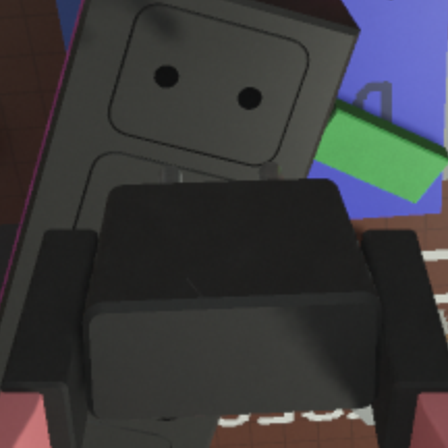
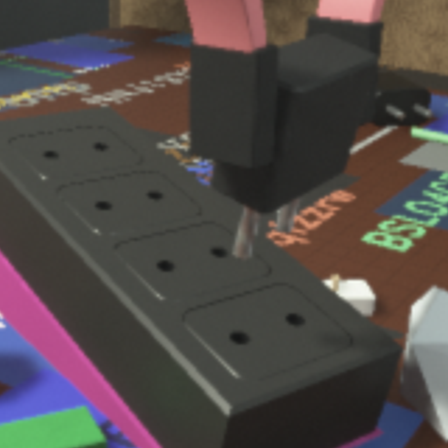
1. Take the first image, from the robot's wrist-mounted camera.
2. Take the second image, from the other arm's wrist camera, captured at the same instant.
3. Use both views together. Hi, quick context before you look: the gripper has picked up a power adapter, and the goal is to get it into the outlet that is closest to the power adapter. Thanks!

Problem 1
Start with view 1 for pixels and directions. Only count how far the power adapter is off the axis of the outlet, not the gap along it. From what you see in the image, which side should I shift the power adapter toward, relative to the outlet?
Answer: The left

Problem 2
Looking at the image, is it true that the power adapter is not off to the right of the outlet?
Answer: No

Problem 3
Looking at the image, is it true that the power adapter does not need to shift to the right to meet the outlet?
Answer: Yes

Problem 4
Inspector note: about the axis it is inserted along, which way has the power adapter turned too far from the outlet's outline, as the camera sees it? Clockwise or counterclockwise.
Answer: counterclockwise

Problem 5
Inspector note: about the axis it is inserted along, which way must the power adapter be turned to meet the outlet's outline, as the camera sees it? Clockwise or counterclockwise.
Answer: clockwise

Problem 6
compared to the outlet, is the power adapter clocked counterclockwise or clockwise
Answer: counterclockwise

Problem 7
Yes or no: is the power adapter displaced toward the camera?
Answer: No

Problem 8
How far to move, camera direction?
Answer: 6.4 mm toward the camera.

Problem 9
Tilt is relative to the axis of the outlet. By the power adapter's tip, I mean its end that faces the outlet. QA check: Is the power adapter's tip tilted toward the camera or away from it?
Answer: The tip is tilted 2° away from the camera.

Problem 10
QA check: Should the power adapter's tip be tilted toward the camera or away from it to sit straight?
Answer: The tip should be tilted 2° toward the camera.

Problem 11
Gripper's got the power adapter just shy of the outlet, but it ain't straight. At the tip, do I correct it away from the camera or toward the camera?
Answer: Toward
